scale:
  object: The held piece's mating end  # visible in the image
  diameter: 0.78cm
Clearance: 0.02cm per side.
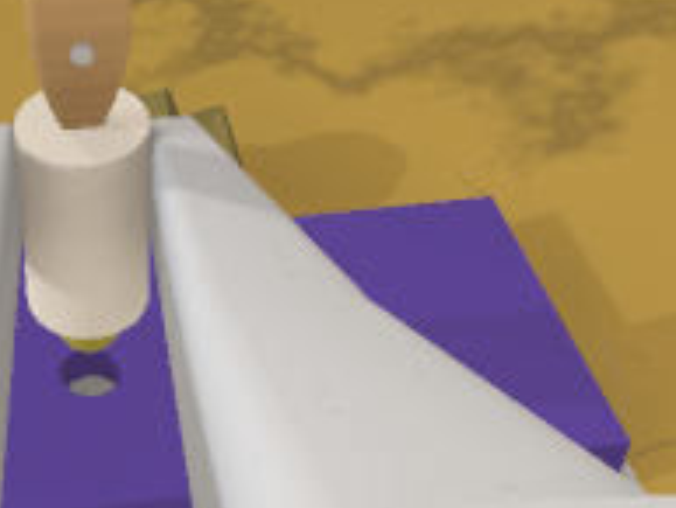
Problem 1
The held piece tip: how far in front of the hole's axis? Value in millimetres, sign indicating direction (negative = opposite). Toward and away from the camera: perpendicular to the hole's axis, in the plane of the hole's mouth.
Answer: 2

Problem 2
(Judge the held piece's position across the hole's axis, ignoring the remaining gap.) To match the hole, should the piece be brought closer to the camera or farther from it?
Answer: Farther

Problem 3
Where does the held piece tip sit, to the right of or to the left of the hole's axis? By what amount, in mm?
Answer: 0 mm

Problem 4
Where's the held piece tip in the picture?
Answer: (89, 329)

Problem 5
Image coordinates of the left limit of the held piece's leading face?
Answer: (59, 330)

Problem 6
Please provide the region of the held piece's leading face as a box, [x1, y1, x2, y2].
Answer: [59, 307, 119, 353]

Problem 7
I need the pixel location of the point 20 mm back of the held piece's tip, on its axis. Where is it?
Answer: (85, 215)

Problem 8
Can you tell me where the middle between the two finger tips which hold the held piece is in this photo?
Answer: (83, 175)

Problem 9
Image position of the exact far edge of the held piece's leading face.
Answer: (88, 307)

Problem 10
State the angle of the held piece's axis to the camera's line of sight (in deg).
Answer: 42.1°

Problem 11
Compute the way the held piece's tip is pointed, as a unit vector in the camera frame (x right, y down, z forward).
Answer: [0.03, 0.81, 0.59]

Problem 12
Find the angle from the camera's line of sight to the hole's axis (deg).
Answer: 40.4°

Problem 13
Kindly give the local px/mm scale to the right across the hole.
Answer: 7.4

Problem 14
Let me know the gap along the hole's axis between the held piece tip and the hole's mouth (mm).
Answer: 11 mm

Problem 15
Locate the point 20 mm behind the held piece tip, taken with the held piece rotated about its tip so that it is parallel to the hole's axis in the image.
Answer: (85, 215)

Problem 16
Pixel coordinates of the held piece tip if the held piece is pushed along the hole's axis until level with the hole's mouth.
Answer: (91, 384)
